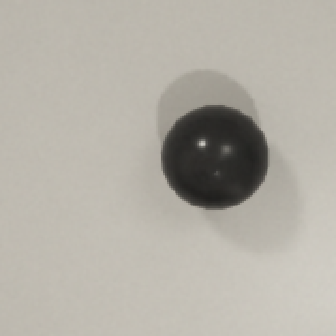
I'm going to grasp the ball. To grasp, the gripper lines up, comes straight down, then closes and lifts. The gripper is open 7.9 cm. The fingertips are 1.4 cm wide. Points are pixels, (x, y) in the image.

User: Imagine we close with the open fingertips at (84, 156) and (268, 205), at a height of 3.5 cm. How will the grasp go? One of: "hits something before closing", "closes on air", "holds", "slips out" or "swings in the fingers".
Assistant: slips out
